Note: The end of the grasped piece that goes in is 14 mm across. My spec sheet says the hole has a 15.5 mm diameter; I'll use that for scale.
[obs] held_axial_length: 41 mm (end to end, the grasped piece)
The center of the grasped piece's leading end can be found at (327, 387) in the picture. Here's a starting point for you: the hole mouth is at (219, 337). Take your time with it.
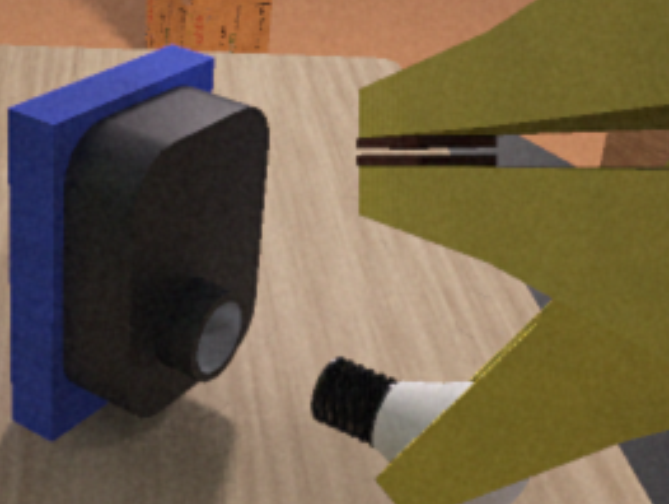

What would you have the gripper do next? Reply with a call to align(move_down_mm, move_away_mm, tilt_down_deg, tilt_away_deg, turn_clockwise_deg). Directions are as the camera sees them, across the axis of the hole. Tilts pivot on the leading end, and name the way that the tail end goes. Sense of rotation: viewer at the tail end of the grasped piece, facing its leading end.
align(-0.4, -0.3, 0, 1, 0)
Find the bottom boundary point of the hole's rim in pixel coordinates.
(204, 372)
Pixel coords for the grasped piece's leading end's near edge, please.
(315, 382)
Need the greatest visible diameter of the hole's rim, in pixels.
76
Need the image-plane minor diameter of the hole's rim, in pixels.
34
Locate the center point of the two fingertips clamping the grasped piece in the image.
(436, 449)
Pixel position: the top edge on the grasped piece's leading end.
(341, 356)
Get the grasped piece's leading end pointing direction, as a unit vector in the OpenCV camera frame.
[-0.80, -0.28, 0.53]
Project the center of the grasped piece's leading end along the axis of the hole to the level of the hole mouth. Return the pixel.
(219, 339)
